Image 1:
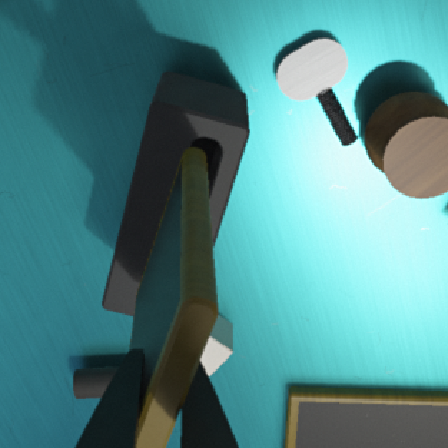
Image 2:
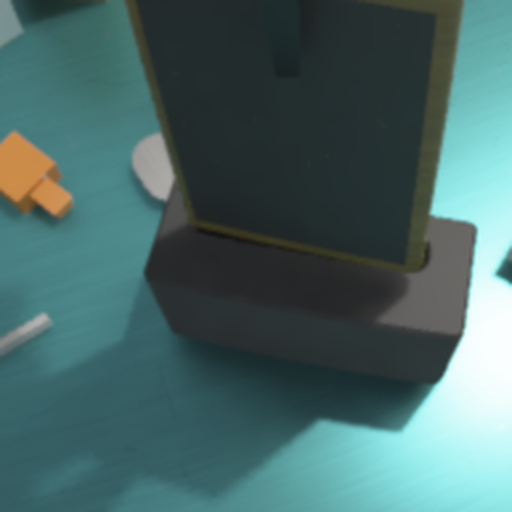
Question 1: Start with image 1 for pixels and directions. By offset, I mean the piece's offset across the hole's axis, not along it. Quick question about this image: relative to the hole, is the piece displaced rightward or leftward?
It's displaced leftward.

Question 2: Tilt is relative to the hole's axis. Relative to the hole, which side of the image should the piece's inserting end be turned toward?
Right

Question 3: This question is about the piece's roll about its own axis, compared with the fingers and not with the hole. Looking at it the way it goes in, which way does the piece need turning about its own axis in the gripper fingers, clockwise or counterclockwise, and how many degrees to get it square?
17° counterclockwise

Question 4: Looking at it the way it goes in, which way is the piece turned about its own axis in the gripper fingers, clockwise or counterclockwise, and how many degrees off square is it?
17° clockwise

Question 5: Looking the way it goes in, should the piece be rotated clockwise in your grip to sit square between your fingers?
No

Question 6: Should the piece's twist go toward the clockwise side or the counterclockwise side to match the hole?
counterclockwise

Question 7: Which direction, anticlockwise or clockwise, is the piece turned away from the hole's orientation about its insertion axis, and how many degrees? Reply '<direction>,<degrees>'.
clockwise,3

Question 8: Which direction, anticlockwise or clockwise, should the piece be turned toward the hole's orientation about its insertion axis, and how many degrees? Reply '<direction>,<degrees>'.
anticlockwise,3
